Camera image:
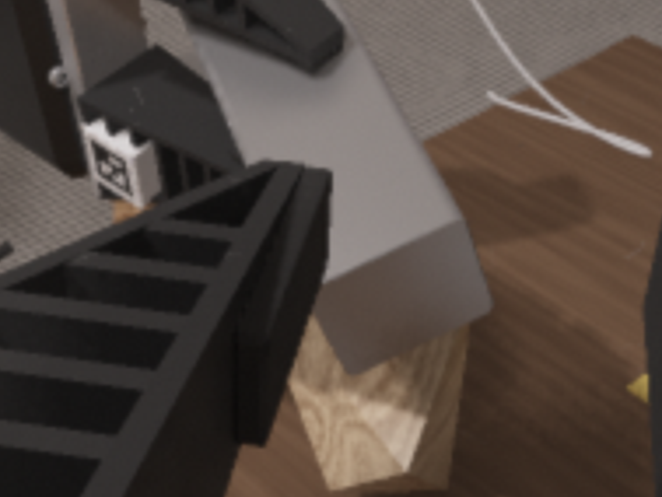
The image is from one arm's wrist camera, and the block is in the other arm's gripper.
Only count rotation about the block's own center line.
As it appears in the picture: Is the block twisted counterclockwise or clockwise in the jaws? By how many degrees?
counterclockwise, 16°
